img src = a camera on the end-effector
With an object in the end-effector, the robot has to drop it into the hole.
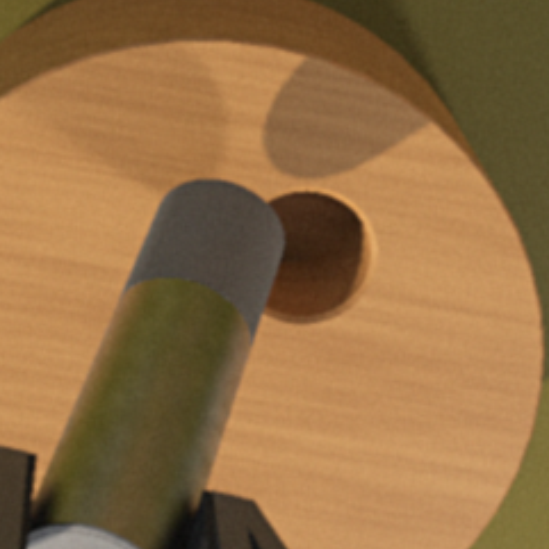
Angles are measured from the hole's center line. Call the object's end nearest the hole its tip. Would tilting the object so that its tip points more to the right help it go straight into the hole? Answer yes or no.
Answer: no
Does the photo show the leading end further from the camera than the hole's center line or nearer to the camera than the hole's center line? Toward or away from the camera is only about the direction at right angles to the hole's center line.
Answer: nearer
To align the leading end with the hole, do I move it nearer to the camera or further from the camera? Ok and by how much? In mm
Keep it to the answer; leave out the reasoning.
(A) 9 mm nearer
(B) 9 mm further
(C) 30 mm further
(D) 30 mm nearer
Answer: B
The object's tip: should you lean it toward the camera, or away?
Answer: away
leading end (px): (220, 229)
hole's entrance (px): (304, 256)
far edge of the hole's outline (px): (316, 317)
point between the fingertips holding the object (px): (112, 501)
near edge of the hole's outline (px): (292, 194)
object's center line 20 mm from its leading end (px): (174, 352)
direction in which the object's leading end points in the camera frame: [0.25, -0.57, 0.78]
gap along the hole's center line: 10 mm
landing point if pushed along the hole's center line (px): (215, 198)
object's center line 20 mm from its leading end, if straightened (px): (230, 300)
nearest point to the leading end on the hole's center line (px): (313, 290)
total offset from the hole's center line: 13 mm
